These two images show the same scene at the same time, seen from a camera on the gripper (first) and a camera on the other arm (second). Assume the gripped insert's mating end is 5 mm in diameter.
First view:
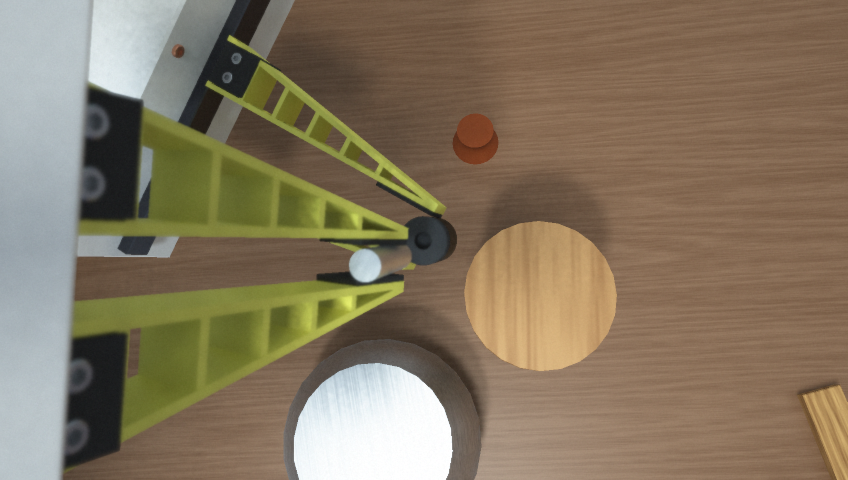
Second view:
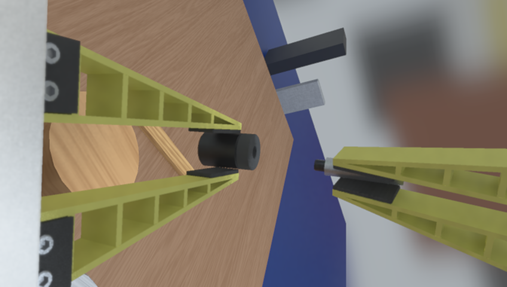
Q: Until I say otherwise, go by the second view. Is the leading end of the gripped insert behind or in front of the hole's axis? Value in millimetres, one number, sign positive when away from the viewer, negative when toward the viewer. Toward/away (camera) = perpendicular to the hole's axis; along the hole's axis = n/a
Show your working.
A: Leading end at (314, 164), hole at (254, 152)
Gap along the axis ≈ 27.5 mm
Pushed straight in, it lands at (255, 159)
Its miss has a component of 0.9 px away from the viewer
Scale that way ≈ 0.7 px/mm
Offset = 0.9 / 0.7 = 1.3 mm
So: 1.3

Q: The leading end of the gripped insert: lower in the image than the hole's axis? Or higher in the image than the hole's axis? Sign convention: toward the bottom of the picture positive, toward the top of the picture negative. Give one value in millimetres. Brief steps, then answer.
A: Leading end at (314, 164), hole at (254, 152)
Gap along the axis ≈ 27.5 mm
Pushed straight in, it lands at (255, 159)
Its miss has a component of 7.3 px toward the bottom of the picture
Scale that way ≈ 2.19 px/mm
Offset = 7.3 / 2.19 = 3.3 mm
So: 3.3
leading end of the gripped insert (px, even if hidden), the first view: (402, 254)
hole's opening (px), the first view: (422, 240)
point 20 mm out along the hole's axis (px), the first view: (410, 242)
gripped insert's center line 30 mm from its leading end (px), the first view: (372, 263)
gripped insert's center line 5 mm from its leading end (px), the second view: (326, 166)
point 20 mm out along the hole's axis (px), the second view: (298, 155)
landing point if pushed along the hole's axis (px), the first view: (420, 251)
